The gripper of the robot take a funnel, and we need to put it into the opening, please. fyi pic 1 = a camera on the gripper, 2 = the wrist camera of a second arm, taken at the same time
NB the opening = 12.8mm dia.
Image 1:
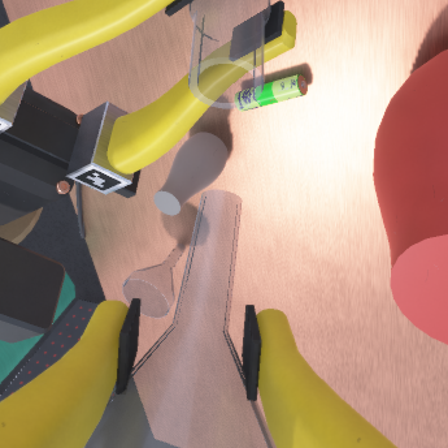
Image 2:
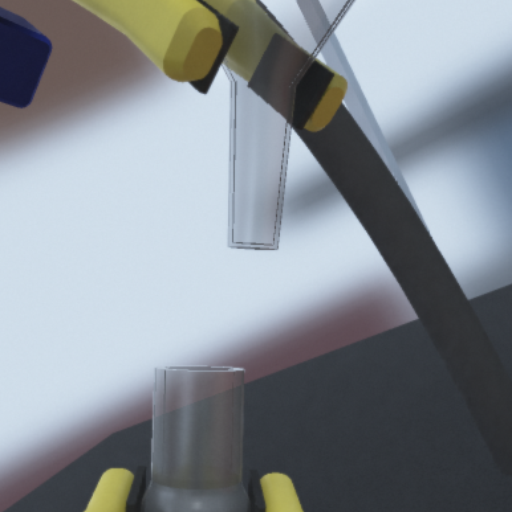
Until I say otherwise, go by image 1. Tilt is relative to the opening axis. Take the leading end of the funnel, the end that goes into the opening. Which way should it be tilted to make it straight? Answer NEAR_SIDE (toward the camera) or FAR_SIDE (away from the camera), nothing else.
FAR_SIDE
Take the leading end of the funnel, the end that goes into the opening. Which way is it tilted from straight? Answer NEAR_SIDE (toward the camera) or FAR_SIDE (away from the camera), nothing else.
NEAR_SIDE
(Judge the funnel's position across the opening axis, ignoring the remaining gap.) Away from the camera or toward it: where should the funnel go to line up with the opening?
Toward it
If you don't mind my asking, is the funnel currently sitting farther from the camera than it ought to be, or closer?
farther
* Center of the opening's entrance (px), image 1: (226, 84)
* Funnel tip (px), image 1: (221, 198)
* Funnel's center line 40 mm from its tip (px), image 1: (188, 399)
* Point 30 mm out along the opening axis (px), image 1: (220, 202)
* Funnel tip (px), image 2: (252, 248)
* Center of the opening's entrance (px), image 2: (199, 368)
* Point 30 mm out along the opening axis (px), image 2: (203, 208)
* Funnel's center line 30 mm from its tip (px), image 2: (264, 67)
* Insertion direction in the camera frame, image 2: [-0.02, 1.00, -0.05]
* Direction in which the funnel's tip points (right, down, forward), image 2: [-0.06, 0.99, 0.14]
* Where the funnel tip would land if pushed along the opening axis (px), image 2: (250, 372)
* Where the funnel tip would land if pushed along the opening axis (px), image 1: (225, 120)
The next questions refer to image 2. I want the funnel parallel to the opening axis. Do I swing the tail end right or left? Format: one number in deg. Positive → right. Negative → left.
-2
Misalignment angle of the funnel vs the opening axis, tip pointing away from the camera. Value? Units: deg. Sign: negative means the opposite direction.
11
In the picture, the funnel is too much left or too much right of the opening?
Too much right
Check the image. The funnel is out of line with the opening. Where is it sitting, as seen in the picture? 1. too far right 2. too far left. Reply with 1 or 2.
1
